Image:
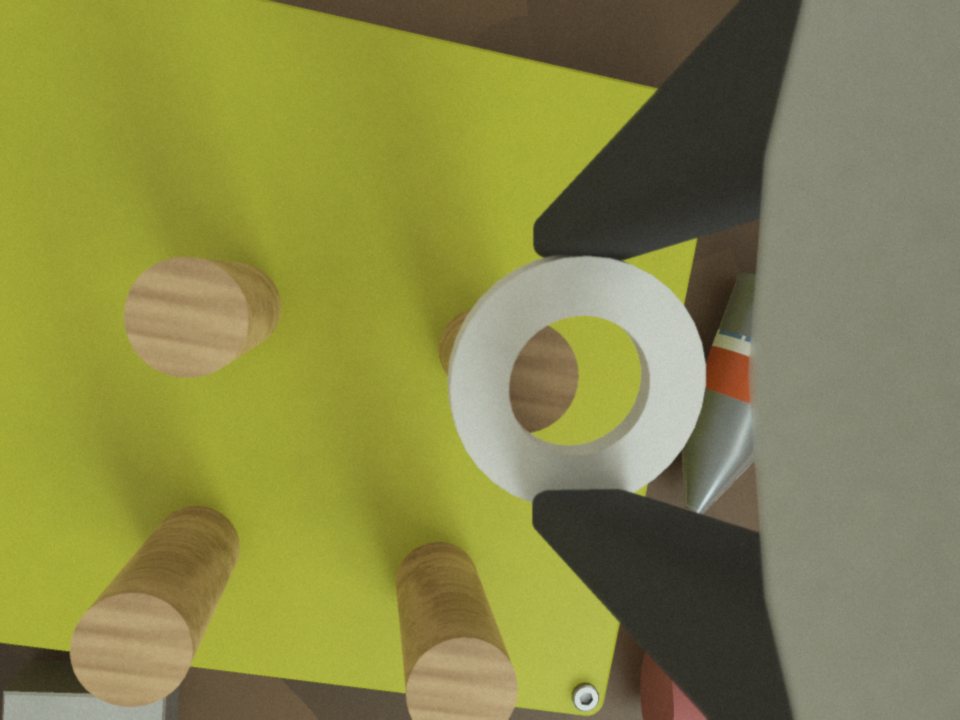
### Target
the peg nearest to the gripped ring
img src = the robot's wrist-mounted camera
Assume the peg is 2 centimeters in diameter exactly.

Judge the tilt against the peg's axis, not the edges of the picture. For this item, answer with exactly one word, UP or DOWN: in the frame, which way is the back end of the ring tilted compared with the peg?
DOWN

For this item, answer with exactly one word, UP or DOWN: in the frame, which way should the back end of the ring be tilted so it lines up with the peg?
UP
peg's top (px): (522, 377)
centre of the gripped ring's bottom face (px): (573, 378)
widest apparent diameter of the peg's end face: 115 px
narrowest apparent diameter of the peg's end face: 112 px
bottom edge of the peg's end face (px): (522, 433)
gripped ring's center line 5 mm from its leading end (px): (580, 386)
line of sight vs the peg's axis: 11.6 degrees
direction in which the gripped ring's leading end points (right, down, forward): [-0.13, -0.23, 0.96]
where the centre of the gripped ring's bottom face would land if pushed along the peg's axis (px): (567, 375)
